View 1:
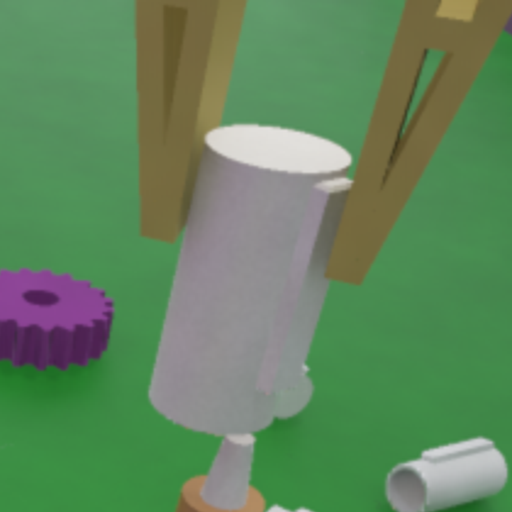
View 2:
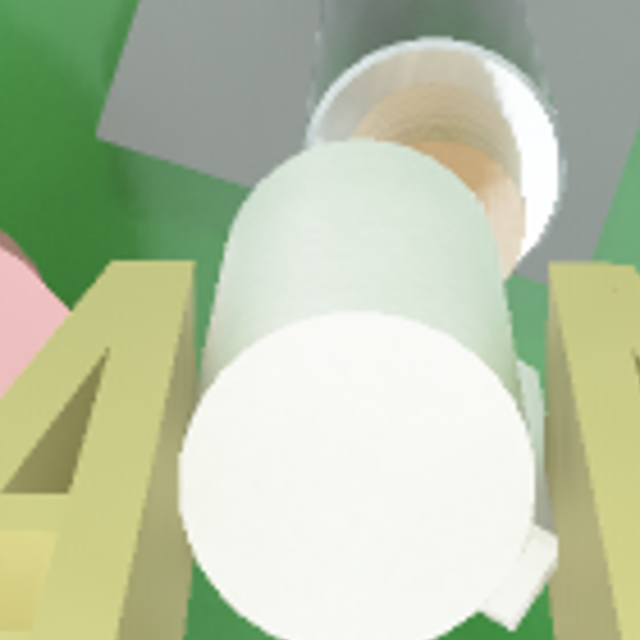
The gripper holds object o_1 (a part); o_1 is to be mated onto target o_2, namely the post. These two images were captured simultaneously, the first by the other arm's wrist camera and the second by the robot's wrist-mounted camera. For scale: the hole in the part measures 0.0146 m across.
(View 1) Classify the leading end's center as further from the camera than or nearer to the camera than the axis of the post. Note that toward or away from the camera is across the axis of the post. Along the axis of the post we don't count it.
further
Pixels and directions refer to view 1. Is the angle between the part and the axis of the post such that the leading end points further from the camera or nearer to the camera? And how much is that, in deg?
0 degrees
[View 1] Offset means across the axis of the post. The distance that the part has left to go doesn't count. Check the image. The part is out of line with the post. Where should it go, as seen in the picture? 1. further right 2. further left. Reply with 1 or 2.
1
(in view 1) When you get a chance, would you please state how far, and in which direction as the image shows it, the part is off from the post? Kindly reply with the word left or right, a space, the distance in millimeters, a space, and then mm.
left 5 mm
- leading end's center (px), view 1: (210, 404)
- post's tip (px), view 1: (240, 437)
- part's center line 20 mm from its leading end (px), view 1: (245, 269)
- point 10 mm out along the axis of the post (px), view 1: (258, 373)
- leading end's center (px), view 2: (361, 273)
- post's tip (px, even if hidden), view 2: (441, 269)
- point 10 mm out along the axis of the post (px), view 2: (445, 317)
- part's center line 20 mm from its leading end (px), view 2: (359, 378)
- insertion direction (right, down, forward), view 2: [0.00, -0.12, 0.99]
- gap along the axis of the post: 3 mm
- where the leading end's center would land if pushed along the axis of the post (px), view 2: (362, 258)
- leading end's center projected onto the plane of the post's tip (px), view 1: (205, 425)
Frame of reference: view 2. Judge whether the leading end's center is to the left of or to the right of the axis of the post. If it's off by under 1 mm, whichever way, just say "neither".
left
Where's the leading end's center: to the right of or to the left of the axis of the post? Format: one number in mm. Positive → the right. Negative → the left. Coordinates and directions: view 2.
-5
